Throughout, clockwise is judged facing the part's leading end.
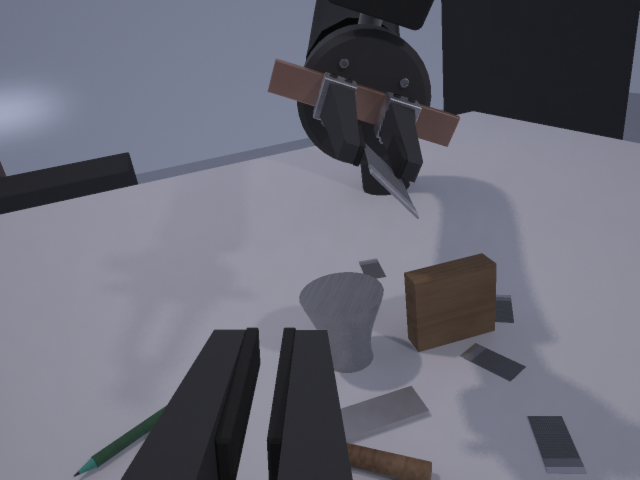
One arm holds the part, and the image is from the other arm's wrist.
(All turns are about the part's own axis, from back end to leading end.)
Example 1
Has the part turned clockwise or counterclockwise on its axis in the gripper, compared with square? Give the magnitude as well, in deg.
clockwise, 26.7°
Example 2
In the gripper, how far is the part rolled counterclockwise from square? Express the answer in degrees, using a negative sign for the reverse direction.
-26.7
